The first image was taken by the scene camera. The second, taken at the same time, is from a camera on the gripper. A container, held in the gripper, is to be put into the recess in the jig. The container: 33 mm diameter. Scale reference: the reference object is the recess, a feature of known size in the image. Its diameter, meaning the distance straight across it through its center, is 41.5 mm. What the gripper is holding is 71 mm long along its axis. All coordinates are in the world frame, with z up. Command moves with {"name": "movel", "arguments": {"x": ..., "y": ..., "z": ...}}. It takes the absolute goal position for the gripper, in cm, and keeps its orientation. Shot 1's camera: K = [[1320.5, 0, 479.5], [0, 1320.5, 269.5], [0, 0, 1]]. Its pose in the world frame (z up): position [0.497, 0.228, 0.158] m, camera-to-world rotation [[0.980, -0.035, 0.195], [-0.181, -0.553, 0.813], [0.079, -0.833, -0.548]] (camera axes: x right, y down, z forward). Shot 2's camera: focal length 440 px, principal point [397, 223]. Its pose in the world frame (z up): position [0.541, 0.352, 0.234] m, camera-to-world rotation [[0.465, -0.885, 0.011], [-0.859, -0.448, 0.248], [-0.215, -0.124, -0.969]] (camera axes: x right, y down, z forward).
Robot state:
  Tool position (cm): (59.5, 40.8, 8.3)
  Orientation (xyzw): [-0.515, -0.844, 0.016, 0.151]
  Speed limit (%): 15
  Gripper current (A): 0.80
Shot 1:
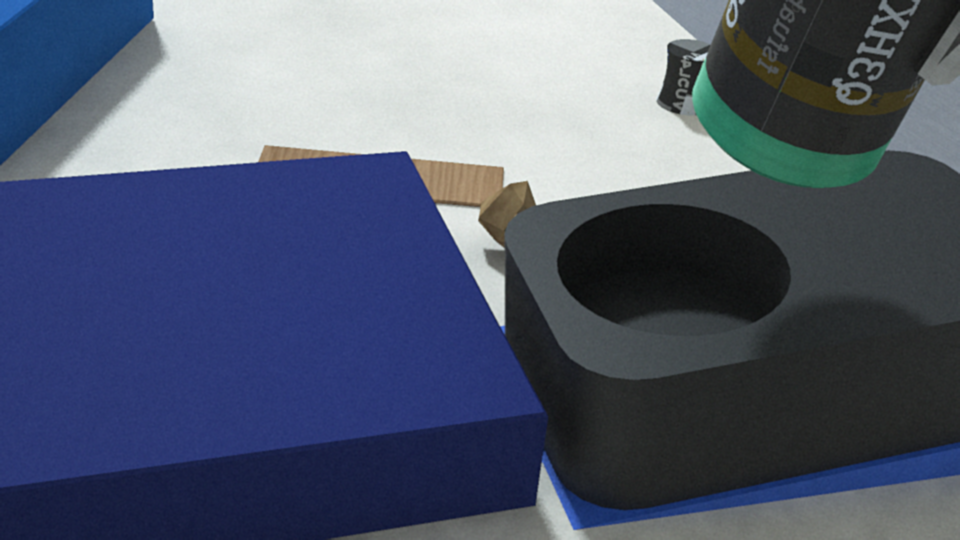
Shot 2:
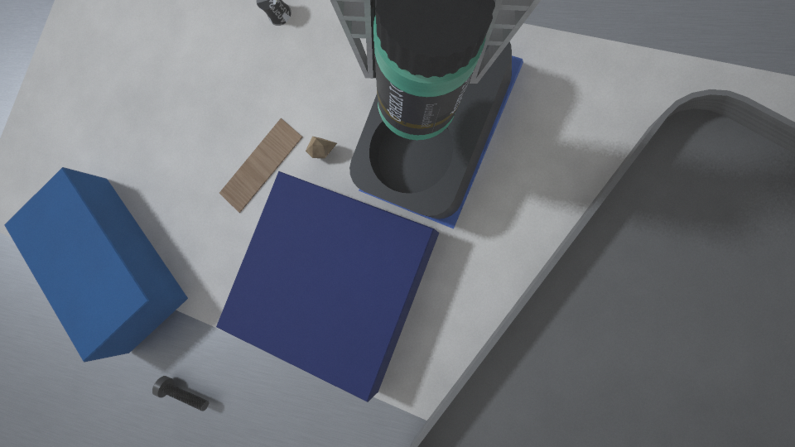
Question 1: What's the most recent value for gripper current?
0.80 A
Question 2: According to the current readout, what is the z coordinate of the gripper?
8.3
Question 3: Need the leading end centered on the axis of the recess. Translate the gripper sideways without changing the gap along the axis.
{"name": "movel", "arguments": {"x": 57.8, "y": 40.9, "z": 8.1}}
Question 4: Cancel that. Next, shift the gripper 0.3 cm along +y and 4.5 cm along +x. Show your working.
Now at (59.5, 40.8, 8.3)
Move by (4.5, 0.3, 0.0)
x: 59.5 + 4.5 = 64.0
y: 40.8 + 0.3 = 41.1
z: 8.3 + 0.0 = 8.3
Answer: {"name": "movel", "arguments": {"x": 64.0, "y": 41.1, "z": 8.3}}
